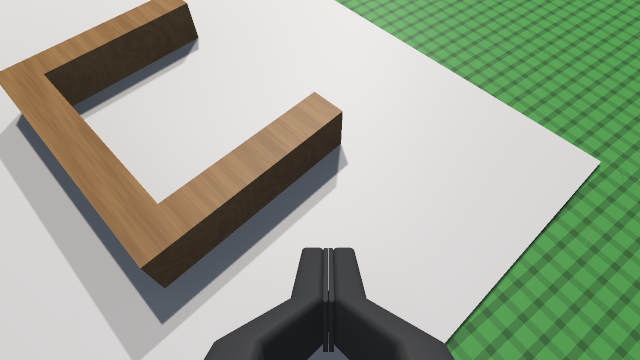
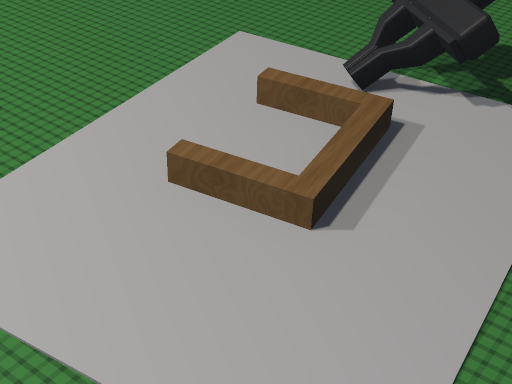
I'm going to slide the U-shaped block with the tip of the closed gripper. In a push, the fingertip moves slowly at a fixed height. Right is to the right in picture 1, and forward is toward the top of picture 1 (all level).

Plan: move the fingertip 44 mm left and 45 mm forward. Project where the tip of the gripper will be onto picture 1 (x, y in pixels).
(232, 177)

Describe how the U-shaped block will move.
It slides along with almost no turn.
